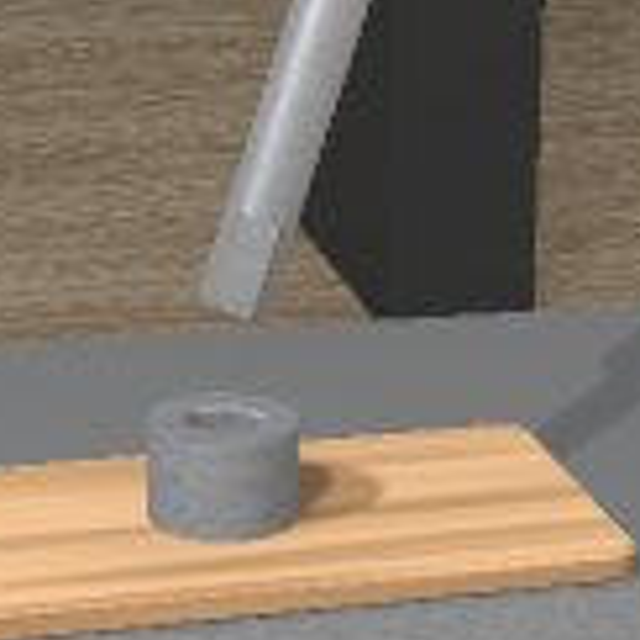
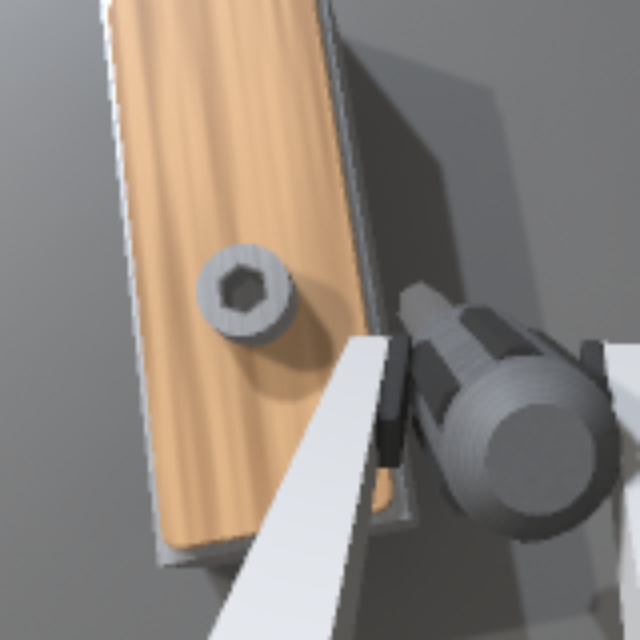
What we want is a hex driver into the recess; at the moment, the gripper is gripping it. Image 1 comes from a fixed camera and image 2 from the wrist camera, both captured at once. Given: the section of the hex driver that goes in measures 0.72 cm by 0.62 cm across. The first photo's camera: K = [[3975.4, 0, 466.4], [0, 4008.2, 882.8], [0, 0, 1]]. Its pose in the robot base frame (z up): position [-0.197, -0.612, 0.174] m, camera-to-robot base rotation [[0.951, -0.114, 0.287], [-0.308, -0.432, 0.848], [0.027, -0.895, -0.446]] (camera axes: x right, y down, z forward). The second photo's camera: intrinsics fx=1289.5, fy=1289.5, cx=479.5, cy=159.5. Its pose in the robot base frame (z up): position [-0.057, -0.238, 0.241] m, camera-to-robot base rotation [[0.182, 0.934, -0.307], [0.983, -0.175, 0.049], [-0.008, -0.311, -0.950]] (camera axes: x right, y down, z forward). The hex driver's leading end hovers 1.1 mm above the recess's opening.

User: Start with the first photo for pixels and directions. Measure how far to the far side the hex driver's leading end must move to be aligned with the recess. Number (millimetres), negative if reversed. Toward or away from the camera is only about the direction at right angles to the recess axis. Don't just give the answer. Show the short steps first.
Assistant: The first photo: lower end at (229, 312), recess at (223, 418)
The second photo: lower end at (419, 304), recess at (242, 289)
Let g be the gap along the axis, d the offset away from the first photo's camera, and s the offset to the right in the first photo
s ≈ 0.6 mm
In the first photo it looks 10.5 mm out along the axis: 0.94 g + 0.34 d = 10.5
In the second photo it looks -19.1 mm out along the axis: 0.28 g - 0.69 d - 0.67 s = -19.1
Solving: g = 1.2 mm, d = 27.6 mm
Answer: -27.6

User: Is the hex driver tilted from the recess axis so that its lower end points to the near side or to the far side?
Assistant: near side

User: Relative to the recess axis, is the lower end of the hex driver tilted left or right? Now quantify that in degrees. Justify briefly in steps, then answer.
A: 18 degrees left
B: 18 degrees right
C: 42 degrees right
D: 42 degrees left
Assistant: Lower end at (229, 312)
30 mm back along its center line: (324, 21)
If it were straight, that would be at (229, 13)
The difference has a component of 95.7 px right
At about 10.23 px/mm, that's 95.7 / 10.23 = 9.4 mm
Its tail end leans asin(9.4 / 30) = 18° that way, so its lower end points left
Answer: A

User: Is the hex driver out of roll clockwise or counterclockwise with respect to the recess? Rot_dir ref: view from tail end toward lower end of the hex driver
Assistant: clockwise

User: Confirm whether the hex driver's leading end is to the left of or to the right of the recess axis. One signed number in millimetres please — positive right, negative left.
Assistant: +0.6

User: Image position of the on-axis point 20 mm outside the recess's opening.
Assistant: (223, 211)

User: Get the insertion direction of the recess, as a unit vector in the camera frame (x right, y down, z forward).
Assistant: [-0.03, 0.89, 0.45]

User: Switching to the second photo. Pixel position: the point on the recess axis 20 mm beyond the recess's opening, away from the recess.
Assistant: (216, 258)

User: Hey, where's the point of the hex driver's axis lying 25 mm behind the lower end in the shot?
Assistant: (438, 328)

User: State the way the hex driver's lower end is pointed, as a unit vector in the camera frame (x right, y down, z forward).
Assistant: [-0.15, -0.02, 0.99]

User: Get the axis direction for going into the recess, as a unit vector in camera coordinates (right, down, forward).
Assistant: [0.01, 0.31, 0.95]

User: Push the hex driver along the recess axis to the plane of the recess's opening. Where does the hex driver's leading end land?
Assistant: (419, 306)

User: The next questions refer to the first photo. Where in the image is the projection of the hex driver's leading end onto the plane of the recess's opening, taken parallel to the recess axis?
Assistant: (229, 323)

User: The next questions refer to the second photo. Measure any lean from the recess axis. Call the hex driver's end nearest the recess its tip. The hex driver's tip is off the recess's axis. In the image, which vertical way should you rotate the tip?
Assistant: Down
